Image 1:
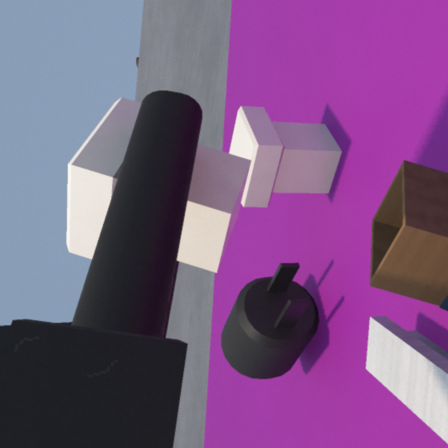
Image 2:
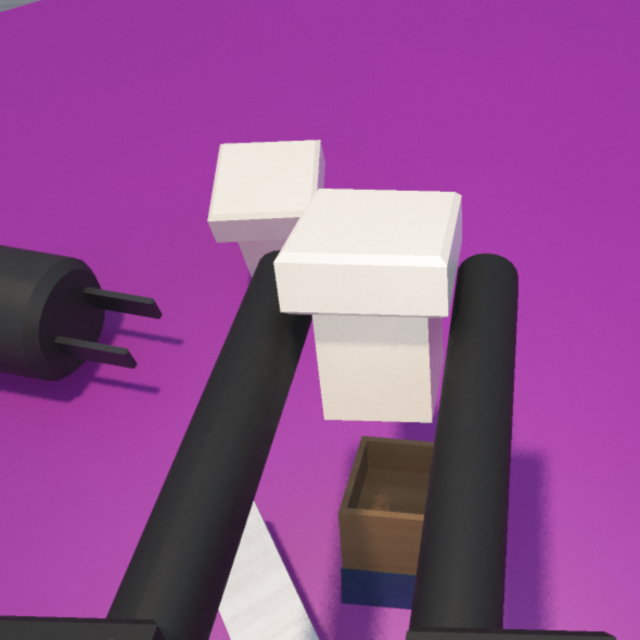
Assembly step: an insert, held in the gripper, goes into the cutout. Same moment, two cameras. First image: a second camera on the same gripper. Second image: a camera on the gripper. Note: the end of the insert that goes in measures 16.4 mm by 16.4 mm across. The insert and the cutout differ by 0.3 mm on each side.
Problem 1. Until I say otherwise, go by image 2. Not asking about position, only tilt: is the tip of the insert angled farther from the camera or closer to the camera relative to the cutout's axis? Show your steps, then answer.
If it were straight, the insert would be seen about 49° from end-on
It's seen about 53° from end-on
Its tail end leans 53 - 49 = 4° farther from the camera, so its tip points closer to the camera
So: closer
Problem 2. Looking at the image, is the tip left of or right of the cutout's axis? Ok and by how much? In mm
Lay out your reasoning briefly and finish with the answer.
Tip at (386, 387), cutout at (401, 476)
Gap along the axis ≈ 31.6 mm
Pushed straight in, it lands at (390, 521)
Its miss has a component of 11.7 px left
Scale that way ≈ 5.45 px/mm
Offset = 11.7 / 5.45 = 2.1 mm
So: 2.1 mm left
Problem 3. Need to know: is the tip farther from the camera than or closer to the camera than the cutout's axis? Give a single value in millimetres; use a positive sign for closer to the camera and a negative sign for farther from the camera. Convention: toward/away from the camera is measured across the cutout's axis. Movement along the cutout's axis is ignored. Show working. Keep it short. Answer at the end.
Image 2: tip at (386, 387), cutout at (401, 476)
Image 1: tip at (234, 215), cutout at (387, 222)
Let g be the gap along the axis, d the offset away from image 2's camera, and s the offset to the right in image 2
s ≈ -2.1 mm
In image 2 it looks 13.9 mm out along the axis: 0.68 g + 0.73 d + 0.01 s = 13.9
In image 1 it looks 28.7 mm out along the axis: 0.97 g + 0.21 d - 0.13 s = 28.7
Solving: g = 31.5 mm, d = -10.3 mm
So: 10.3
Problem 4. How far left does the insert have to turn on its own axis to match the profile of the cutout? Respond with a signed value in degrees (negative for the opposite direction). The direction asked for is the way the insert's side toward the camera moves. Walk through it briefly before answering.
Across its tip, its midline runs from (336, 386) to (437, 389)
Matched to the cutout, that would run from (336, 385) to (437, 390)
So it's rolled about 2° right
So: 2
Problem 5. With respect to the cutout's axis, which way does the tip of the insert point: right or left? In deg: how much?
2 deg right
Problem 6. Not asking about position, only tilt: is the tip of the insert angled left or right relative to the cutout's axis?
right
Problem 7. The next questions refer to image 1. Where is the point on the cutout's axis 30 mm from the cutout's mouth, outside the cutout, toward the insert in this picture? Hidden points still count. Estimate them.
(251, 182)
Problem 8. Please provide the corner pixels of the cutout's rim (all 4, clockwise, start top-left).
(401, 168), (402, 224), (372, 277), (373, 220)
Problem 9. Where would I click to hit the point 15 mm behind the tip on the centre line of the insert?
(162, 193)
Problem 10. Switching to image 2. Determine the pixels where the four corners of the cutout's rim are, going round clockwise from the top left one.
(366, 440), (451, 448), (439, 516), (346, 507)
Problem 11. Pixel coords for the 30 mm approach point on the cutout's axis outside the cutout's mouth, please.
(399, 354)
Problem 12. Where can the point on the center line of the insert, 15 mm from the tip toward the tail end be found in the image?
(381, 308)
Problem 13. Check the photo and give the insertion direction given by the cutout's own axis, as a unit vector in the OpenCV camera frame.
[-0.06, 0.85, 0.53]
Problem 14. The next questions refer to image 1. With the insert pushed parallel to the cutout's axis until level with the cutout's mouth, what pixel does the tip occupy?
(386, 260)
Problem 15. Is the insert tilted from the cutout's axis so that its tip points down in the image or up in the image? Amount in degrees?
1 deg down
